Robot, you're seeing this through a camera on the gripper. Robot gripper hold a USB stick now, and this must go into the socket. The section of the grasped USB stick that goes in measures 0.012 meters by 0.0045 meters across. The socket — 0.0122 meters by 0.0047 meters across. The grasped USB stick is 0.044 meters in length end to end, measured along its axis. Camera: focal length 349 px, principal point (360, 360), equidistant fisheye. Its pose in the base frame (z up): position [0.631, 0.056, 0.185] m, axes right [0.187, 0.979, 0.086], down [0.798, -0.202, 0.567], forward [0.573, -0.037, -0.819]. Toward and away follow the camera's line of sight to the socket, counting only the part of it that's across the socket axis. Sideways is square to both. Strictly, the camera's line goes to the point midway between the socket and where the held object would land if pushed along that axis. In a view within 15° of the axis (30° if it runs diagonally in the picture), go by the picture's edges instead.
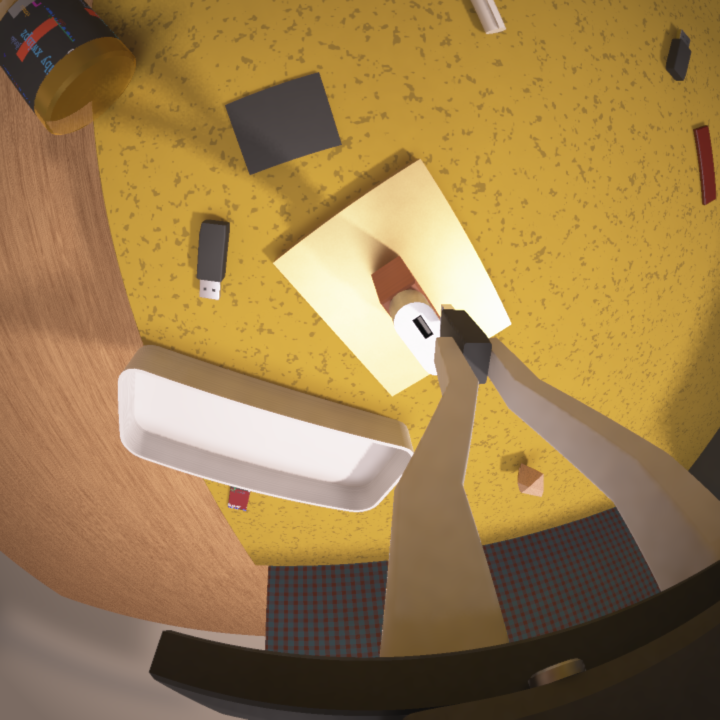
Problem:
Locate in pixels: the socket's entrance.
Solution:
(423, 327)

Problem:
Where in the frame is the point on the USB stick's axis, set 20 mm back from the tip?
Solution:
(456, 335)

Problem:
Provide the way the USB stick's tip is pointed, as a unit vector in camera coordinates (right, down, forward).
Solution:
[0.01, -0.42, 0.91]

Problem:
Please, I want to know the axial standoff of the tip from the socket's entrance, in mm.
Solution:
3.0

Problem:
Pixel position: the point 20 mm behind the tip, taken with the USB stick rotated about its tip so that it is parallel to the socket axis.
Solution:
(460, 343)

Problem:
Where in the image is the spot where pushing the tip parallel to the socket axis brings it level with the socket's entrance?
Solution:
(443, 314)

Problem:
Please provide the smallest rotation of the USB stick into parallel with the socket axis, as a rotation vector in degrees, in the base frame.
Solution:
[-4, 11, 0]

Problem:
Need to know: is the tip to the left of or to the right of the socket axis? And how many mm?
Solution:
10.2 mm right

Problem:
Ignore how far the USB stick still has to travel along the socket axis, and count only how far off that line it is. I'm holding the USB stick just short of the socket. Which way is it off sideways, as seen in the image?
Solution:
Right.

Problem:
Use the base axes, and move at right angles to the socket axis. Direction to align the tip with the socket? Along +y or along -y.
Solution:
-y

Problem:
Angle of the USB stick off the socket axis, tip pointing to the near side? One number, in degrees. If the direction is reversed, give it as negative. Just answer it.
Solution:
-11

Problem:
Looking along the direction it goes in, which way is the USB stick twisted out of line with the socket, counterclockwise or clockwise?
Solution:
It's twisted 35° clockwise out of line.

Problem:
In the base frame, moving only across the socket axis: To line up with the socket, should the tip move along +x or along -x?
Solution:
+x

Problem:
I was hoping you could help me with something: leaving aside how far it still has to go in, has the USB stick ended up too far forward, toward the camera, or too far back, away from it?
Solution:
forward

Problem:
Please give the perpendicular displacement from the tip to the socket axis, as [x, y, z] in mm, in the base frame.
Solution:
[4.3, -9.3, 0.0]

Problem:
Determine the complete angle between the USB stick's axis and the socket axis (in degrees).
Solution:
11
